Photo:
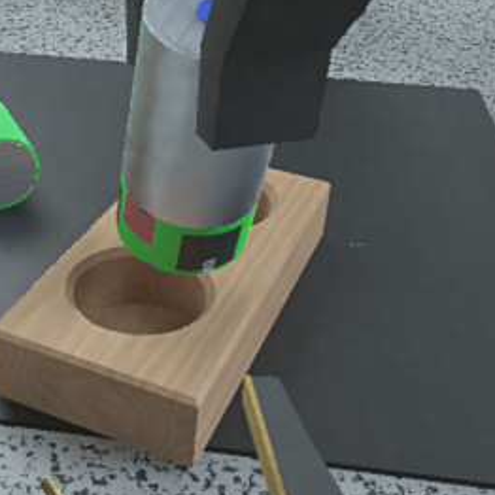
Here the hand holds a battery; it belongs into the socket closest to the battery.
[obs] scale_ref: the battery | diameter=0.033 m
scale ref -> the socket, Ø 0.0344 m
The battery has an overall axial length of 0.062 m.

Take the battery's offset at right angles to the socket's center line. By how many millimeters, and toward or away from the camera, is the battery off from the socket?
4.3 mm away from the camera.
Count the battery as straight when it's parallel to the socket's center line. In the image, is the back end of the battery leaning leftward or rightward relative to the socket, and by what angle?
Rightward, 5°
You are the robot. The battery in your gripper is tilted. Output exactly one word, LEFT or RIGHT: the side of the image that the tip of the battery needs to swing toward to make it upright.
RIGHT
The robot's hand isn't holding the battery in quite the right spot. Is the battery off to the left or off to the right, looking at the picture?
It's off to the right.
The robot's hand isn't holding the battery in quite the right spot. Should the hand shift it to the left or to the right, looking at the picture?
It should shift it to the left.
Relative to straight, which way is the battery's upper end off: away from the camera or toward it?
Its upper end is off toward the camera.
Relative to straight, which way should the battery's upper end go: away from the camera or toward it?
Its upper end should go away from the camera.
